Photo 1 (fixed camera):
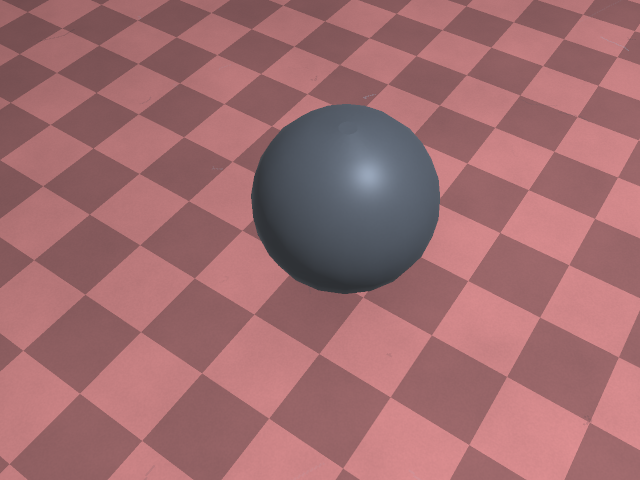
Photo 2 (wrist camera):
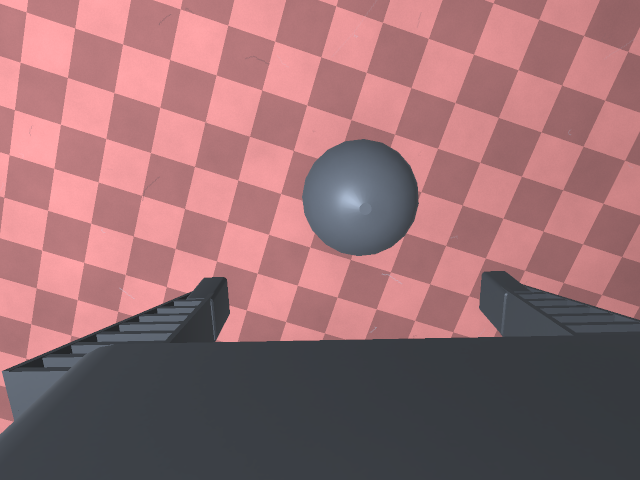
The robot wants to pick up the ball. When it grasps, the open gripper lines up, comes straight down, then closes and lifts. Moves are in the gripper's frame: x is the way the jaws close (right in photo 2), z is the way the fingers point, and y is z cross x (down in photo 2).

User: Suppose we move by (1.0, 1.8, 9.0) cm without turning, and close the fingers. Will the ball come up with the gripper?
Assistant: No.

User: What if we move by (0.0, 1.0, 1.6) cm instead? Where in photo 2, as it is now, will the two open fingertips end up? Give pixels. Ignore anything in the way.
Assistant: (238, 304) and (464, 299)
